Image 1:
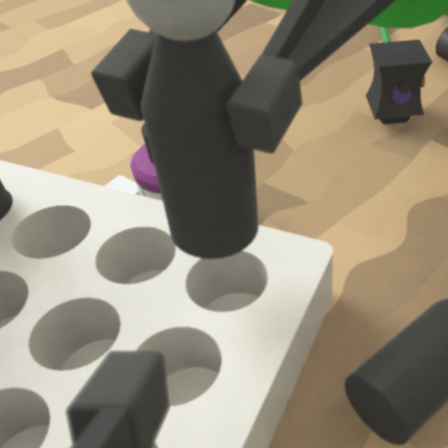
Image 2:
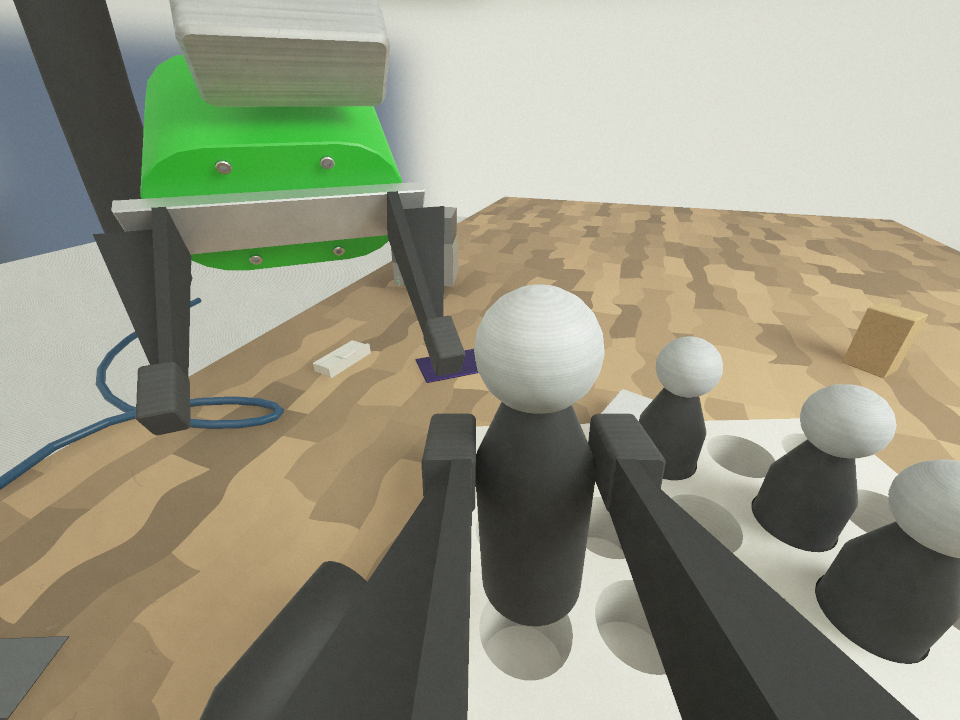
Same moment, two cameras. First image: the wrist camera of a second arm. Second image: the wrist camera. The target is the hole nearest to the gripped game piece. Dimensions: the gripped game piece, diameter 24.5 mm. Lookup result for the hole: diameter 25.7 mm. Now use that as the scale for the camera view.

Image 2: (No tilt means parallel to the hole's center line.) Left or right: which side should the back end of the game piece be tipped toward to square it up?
Right
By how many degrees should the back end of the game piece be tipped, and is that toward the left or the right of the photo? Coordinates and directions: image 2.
2°, toward the right.
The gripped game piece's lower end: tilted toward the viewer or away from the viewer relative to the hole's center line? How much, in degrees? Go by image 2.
Away, 2 deg
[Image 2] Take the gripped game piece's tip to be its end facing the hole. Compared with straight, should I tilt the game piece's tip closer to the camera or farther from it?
Closer to the camera.
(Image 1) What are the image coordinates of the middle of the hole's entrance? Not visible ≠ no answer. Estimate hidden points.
(226, 279)
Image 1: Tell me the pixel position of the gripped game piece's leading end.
(214, 228)
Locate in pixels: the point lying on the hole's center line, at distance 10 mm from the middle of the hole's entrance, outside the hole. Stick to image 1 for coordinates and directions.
(222, 257)
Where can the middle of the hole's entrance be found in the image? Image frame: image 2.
(525, 627)
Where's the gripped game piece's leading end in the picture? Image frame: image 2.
(530, 576)
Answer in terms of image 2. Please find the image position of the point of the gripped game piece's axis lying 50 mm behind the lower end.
(535, 421)
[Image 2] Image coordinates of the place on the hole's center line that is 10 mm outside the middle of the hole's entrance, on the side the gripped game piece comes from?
(527, 606)
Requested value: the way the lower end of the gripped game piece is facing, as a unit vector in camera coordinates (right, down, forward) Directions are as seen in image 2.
[0.04, 0.85, 0.52]
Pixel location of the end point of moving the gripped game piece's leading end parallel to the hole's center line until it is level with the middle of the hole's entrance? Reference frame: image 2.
(526, 626)
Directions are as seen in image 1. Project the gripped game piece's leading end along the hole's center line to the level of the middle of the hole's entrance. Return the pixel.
(225, 279)
